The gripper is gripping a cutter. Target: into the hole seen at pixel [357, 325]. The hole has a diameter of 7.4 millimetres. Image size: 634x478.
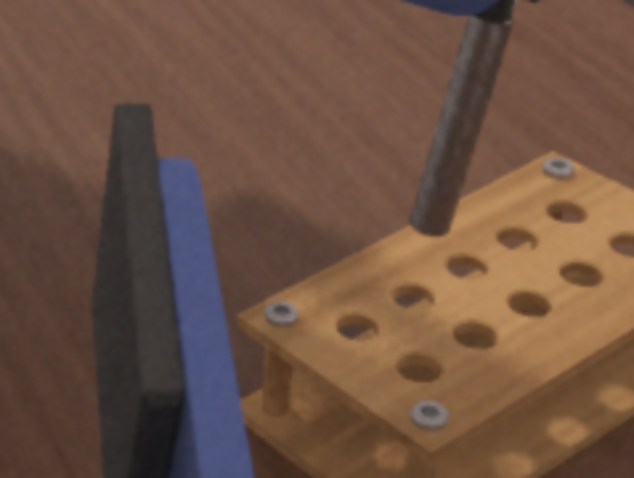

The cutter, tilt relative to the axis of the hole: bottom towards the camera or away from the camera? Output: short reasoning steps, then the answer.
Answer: If it were straight, the cutter would be seen about 56° from end-on
It's seen about 61° from end-on
Its rear end leans 61 - 56 = 5° away from the camera, so its bottom points towards the camera
Answer: towards
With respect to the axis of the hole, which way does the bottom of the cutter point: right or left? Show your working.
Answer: Bottom at (428, 228)
30 mm back along its center line: (477, 63)
If it were straight, that would be at (450, 67)
The difference has a component of 27.5 px right
At about 6.91 px/mm, that's 27.5 / 6.91 = 4.0 mm
Its rear end leans asin(4.0 / 30) = 8° that way, so its bottom points left
Answer: left
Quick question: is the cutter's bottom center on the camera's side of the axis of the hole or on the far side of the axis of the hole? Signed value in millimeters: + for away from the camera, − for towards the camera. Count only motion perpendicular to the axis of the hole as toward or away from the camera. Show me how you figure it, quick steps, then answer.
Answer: Bottom at (428, 228), hole at (357, 325)
Gap along the axis ≈ 25.6 mm
Pushed straight in, it lands at (412, 350)
Its miss has a component of 17.1 px towards the camera
Scale that way ≈ 3.57 px/mm
Offset = 17.1 / 3.57 = 4.8 mm
Answer: -4.8
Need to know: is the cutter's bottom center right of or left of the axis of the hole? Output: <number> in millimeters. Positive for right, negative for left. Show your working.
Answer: Bottom at (428, 228), hole at (357, 325)
Gap along the axis ≈ 25.6 mm
Pushed straight in, it lands at (412, 350)
Its miss has a component of 57.0 px right
Scale that way ≈ 5.96 px/mm
Offset = 57.0 / 5.96 = 9.6 mm
Answer: 9.6
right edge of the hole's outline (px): (379, 328)
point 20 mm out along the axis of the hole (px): (367, 233)
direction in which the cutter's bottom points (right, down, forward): [-0.09, 0.85, 0.52]
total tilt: 9°
